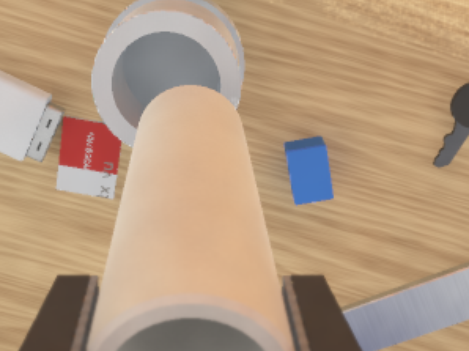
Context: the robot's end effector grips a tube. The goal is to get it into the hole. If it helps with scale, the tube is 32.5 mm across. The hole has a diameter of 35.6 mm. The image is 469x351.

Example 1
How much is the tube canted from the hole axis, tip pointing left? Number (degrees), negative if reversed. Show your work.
Tip at (190, 136)
50 mm back along its center line: (190, 208)
If it were straight, that would be at (181, 205)
The difference has a component of 10.0 px right
At about 4.26 px/mm, that's 10.0 / 4.26 = 2.3 mm
Its rear end leans asin(2.3 / 50) = 3° that way, so its tip points left
Final answer: 3

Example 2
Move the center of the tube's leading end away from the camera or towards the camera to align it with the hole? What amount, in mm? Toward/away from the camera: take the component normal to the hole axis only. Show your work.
Tip at (190, 136), hole at (166, 86)
Gap along the axis ≈ 16.3 mm
Pushed straight in, it lands at (192, 120)
Its miss has a component of 27.4 px away from the camera
Scale that way ≈ 2.94 px/mm
Offset = 27.4 / 2.94 = 9.3 mm
Final answer: towards, 9.3 mm

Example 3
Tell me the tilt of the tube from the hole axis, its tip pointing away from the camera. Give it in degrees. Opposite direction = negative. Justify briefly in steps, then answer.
If it were straight, the tube would be seen about 19° from end-on
It's seen about 20° from end-on
Its rear end leans 20 - 19 = 1° away from the camera, so its tip points towards the camera
Final answer: -1

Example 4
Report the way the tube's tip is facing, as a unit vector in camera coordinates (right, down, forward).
[0.00, -0.37, 0.93]

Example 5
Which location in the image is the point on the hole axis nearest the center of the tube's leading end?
(161, 100)

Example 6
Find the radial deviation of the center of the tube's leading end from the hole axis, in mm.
14.3 mm

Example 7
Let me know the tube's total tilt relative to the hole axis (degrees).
3 degrees
